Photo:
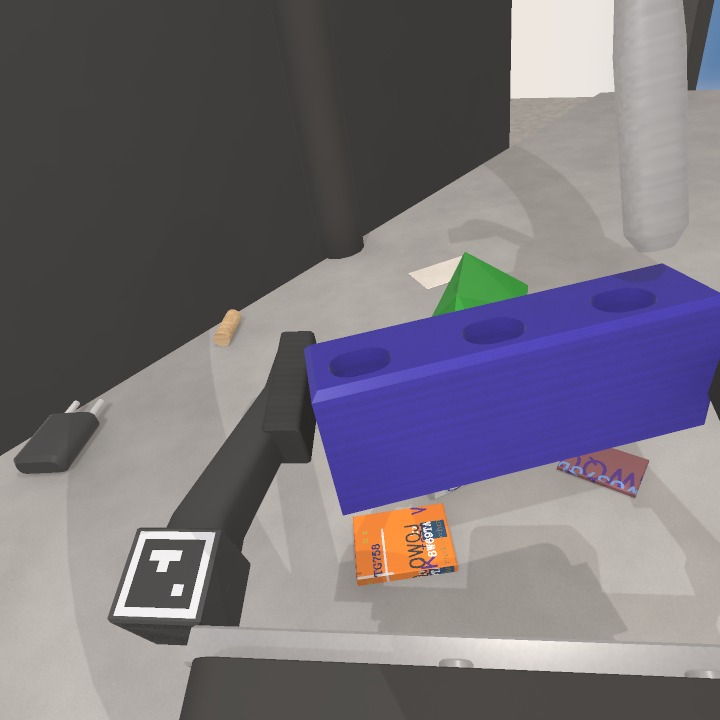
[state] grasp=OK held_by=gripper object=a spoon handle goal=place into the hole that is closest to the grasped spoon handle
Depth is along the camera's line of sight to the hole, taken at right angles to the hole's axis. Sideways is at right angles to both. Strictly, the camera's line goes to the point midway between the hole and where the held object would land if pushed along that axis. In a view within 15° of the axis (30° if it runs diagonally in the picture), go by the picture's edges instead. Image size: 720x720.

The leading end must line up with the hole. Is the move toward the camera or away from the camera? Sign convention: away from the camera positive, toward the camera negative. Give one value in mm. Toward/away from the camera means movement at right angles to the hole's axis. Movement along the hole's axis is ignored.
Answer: -3.9
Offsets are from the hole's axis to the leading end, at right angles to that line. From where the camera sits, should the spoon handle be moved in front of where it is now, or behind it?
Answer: in front
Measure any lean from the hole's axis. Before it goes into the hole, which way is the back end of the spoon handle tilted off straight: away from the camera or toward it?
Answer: The back end is tilted 7° away from the camera.
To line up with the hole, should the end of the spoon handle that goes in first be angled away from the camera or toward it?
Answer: away
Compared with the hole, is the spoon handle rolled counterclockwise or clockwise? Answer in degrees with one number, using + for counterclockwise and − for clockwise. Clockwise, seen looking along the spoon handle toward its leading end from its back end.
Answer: -6
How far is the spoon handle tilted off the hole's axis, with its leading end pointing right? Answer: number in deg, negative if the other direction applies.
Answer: 9
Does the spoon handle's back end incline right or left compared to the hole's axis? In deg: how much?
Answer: Left, 9 degrees
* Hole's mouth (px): [622, 299]
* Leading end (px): [656, 247]
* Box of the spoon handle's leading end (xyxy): [637, 242, 675, 252]
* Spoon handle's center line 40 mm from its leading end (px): [648, 40]
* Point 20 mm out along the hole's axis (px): [633, 213]
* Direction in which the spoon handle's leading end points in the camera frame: [0.25, 0.90, 0.36]
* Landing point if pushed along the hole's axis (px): [649, 293]
